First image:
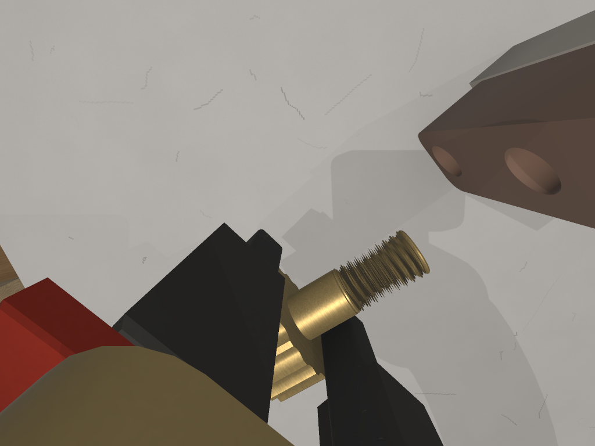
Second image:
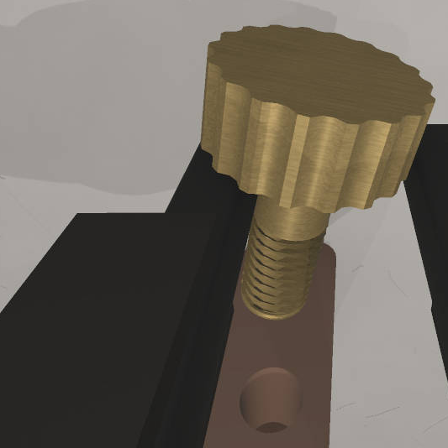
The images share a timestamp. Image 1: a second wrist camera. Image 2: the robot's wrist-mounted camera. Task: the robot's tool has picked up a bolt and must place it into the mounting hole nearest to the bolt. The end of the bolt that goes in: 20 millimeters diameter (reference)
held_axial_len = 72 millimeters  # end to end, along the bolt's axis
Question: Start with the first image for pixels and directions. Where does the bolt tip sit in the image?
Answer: [415, 250]
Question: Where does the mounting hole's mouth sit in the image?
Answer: [530, 171]
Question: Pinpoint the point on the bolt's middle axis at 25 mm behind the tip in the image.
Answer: [358, 283]
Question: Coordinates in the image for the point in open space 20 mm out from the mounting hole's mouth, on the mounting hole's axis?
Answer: [481, 209]
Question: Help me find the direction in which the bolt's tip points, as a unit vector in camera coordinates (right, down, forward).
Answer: [0.84, -0.53, -0.13]
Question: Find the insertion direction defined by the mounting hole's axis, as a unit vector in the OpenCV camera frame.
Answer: [0.75, -0.64, -0.16]
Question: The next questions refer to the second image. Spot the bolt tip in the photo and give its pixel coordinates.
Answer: [274, 291]
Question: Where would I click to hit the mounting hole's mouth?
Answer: [271, 398]
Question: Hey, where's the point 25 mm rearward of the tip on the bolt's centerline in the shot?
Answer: [288, 228]
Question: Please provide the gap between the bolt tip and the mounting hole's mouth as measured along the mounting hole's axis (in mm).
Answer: 46.2
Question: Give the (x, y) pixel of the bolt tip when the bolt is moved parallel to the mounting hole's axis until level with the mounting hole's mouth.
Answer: [273, 382]
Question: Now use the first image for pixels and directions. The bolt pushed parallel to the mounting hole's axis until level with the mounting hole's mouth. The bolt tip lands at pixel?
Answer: [520, 170]
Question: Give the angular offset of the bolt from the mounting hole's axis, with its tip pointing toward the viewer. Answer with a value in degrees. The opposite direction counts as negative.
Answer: -4
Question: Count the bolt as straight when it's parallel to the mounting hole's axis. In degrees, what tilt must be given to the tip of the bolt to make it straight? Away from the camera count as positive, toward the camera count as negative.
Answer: -4°
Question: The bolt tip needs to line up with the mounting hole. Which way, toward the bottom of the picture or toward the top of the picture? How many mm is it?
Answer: 2.4 mm down
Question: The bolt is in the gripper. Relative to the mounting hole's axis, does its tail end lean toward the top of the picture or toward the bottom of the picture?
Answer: up
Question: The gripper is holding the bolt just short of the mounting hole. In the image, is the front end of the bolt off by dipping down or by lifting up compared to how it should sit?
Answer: down
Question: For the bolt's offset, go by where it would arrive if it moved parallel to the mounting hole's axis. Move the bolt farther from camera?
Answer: No
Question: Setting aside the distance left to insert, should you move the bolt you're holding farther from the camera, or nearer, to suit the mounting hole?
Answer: Nearer
